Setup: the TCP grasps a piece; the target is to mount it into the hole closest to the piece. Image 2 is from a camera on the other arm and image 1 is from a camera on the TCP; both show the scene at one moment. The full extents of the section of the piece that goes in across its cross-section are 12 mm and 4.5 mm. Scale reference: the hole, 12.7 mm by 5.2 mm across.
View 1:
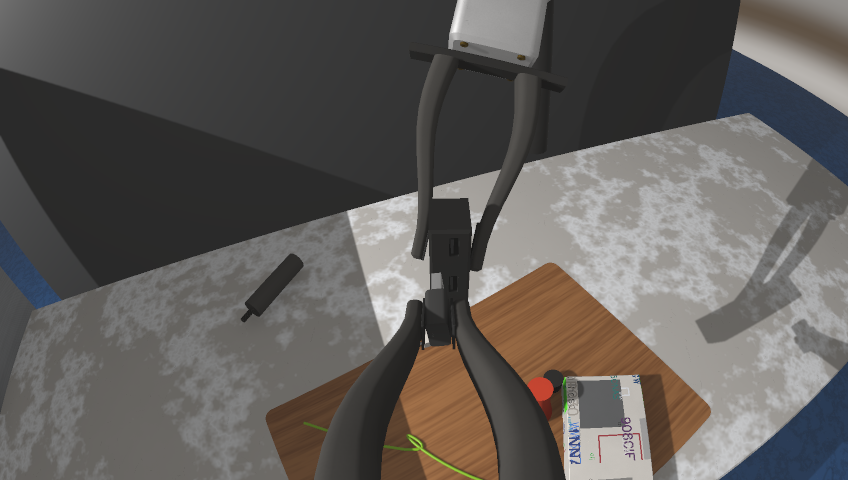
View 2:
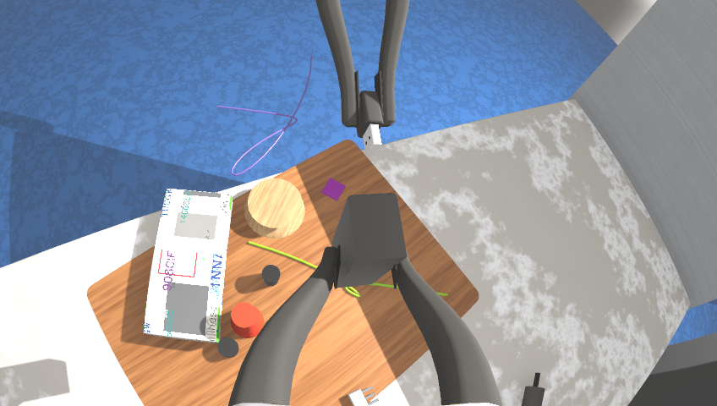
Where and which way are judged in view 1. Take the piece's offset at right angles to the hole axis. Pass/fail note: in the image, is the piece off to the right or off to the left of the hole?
Off to the left
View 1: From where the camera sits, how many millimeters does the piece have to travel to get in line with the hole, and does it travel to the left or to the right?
9 mm, to the right
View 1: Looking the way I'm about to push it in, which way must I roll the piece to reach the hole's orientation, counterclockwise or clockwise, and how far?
Clockwise, 8°.
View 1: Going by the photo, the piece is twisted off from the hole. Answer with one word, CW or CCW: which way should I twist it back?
CW
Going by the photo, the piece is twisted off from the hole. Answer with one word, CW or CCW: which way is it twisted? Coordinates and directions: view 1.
CCW
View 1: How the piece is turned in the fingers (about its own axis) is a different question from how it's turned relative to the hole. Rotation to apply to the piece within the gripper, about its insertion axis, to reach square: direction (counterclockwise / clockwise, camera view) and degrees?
clockwise, 8°
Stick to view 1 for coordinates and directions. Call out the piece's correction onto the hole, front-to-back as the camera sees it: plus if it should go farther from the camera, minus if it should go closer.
+2 mm
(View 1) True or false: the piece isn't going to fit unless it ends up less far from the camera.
False
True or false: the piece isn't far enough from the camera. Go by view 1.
True
